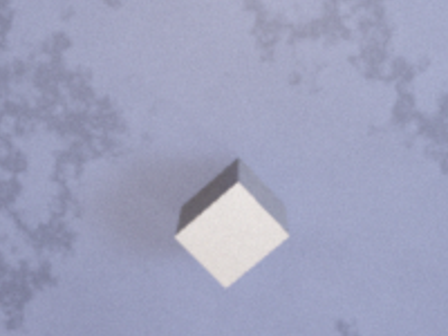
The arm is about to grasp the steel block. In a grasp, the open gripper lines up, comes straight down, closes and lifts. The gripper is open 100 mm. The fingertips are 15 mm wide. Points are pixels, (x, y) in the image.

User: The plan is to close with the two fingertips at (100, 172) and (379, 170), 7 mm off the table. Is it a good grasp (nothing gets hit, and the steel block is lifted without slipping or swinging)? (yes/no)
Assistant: no
